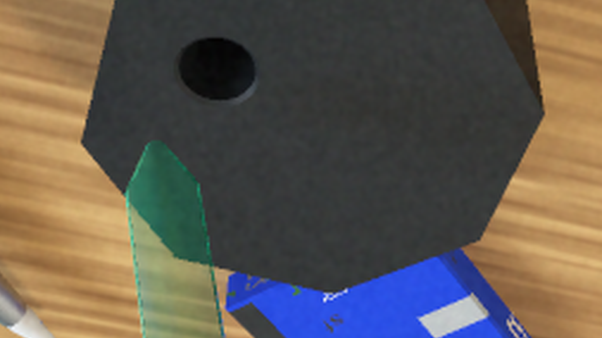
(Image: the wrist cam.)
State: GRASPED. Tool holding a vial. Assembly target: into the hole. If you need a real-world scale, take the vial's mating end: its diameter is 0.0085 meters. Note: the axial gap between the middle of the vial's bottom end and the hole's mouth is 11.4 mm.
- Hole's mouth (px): [216, 72]
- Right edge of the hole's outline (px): [254, 79]
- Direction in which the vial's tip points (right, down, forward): [-0.20, -0.74, 0.64]
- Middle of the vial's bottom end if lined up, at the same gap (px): [209, 129]
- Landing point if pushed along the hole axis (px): [166, 89]
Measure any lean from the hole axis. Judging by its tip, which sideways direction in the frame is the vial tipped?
Left
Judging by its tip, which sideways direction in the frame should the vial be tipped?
Right
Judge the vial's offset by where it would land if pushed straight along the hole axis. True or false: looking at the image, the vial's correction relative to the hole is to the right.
True
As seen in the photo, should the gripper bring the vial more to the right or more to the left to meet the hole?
It should bring it more to the right.
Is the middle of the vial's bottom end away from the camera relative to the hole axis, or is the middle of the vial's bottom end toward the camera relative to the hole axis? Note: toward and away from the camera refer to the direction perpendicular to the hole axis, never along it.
Away
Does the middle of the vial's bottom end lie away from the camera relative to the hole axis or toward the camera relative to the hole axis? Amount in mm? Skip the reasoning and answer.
3.9 mm away
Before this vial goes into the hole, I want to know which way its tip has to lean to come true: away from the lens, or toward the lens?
Away from the lens
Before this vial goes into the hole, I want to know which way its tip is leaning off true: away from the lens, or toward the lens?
Toward the lens
